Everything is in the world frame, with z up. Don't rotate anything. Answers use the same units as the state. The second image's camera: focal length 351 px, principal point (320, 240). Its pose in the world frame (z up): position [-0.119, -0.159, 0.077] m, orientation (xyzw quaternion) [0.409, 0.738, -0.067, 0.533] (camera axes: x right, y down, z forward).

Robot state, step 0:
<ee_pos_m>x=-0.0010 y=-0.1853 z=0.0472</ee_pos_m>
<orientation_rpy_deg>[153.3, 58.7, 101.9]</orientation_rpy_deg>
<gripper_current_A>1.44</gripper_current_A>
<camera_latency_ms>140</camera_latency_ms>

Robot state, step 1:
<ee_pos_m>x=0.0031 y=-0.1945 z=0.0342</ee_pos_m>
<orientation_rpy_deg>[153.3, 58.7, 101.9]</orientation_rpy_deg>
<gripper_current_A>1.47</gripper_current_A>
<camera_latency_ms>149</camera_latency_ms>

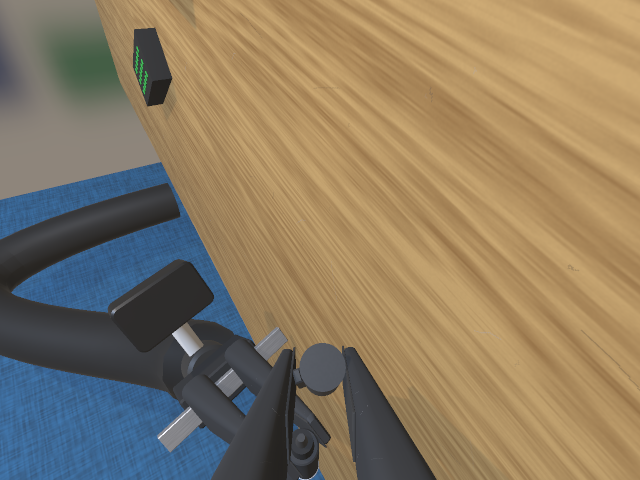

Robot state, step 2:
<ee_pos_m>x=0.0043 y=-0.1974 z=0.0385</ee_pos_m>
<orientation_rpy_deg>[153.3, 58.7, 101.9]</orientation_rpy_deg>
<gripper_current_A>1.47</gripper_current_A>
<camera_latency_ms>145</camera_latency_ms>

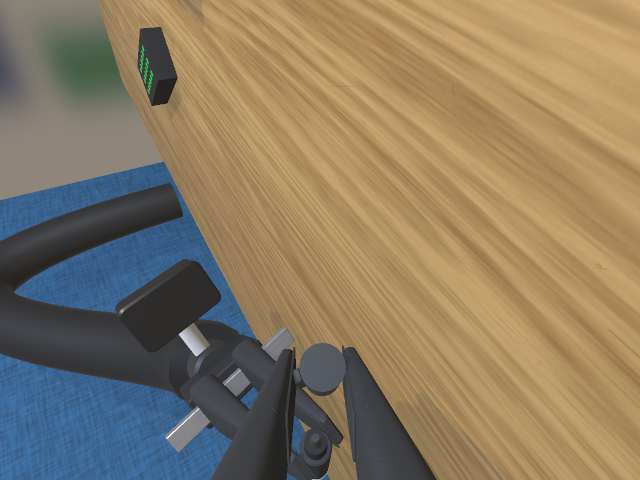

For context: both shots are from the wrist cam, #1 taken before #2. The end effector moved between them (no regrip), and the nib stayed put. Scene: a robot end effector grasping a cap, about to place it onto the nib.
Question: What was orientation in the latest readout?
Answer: [153.3, 58.7, 101.9]
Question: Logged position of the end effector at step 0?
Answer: x=-0.0010 y=-0.1853 z=0.0472
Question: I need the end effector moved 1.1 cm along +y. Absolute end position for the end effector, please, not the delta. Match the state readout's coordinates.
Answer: x=0.0043 y=-0.1864 z=0.0385
